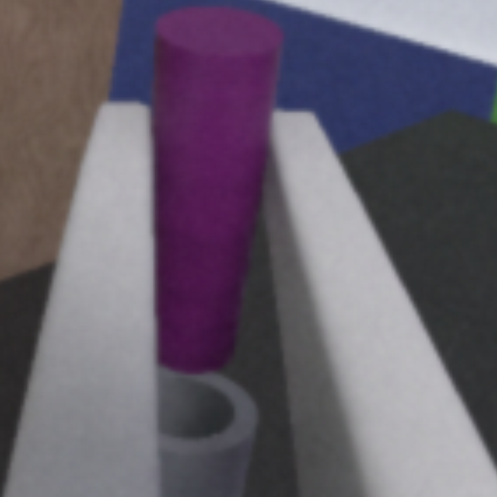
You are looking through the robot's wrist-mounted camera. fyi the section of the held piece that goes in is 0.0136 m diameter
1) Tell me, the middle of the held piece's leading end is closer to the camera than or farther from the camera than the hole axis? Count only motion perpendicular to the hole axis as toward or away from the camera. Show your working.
Leading end at (190, 346), hole at (183, 407)
Gap along the axis ≈ 8.2 mm
Pushed straight in, it lands at (182, 397)
Its miss has a component of 9.7 px farther from the camera
Scale that way ≈ 4.28 px/mm
Offset = 9.7 / 4.28 = 2.3 mm
Answer: farther

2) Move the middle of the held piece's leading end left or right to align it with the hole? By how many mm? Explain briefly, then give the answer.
Leading end at (190, 346), hole at (183, 407)
Gap along the axis ≈ 8.2 mm
Pushed straight in, it lands at (182, 397)
Its miss has a component of 1.9 px left
Scale that way ≈ 7.52 px/mm
Offset = 1.9 / 7.52 = 0.3 mm
Answer: right, 0.3 mm

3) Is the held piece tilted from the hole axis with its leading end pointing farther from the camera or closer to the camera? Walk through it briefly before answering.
If it were straight, the held piece would be seen about 57° from end-on
It's seen about 52° from end-on
Its rear end leans 57 - 52 = 5° closer to the camera, so its leading end points farther from the camera
Answer: farther

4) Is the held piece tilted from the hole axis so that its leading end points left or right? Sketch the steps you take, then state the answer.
Leading end at (190, 346)
30 mm back along its center line: (209, 145)
If it were straight, that would be at (222, 137)
The difference has a component of 11.9 px left
At about 8.41 px/mm, that's 11.9 / 8.41 = 1.4 mm
Its rear end leans asin(1.4 / 30) = 3° that way, so its leading end points right
Answer: right
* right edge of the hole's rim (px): (234, 414)
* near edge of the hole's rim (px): (178, 437)
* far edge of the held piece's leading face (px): (194, 321)
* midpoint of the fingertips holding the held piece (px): (205, 136)
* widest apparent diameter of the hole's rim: 105 px
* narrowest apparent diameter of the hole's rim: 60 px
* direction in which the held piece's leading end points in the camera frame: [-0.06, 0.91, 0.40]
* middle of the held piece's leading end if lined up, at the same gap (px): (191, 356)
